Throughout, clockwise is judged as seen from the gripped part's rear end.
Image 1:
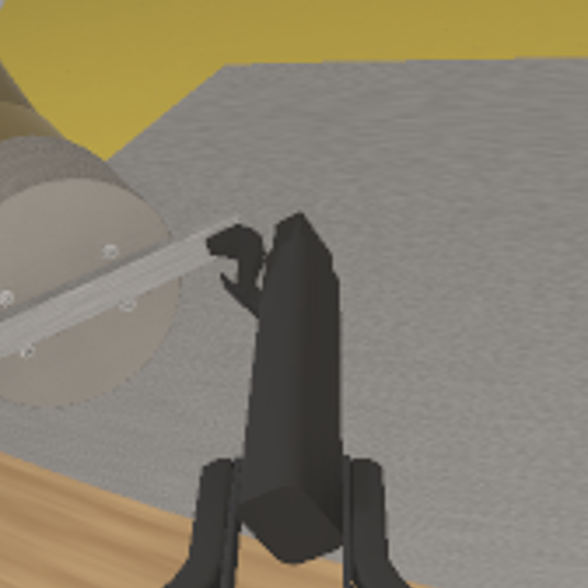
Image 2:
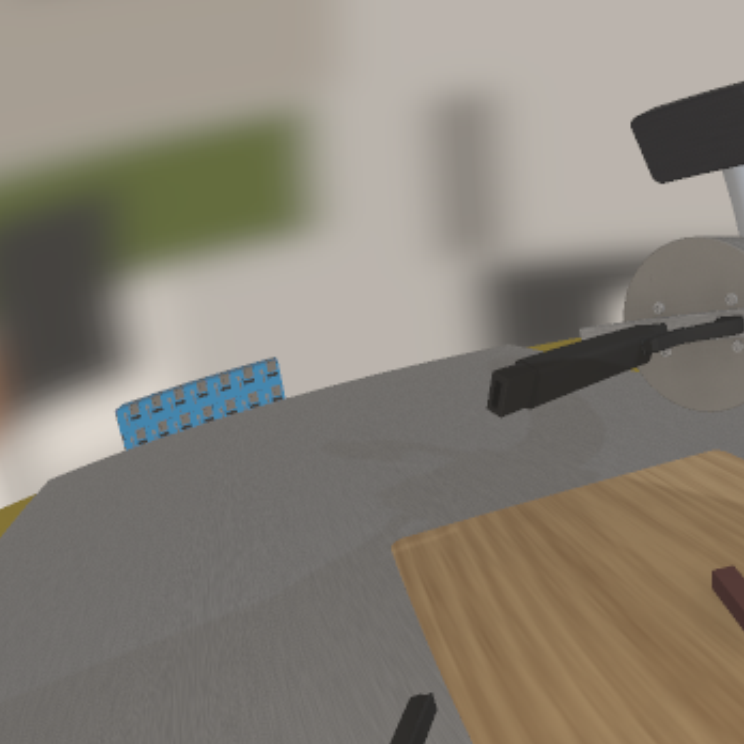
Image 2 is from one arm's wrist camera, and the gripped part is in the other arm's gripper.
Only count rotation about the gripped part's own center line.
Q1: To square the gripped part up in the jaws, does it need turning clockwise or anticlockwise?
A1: clockwise
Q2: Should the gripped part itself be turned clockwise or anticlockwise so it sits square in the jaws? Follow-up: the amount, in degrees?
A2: clockwise, 30 degrees
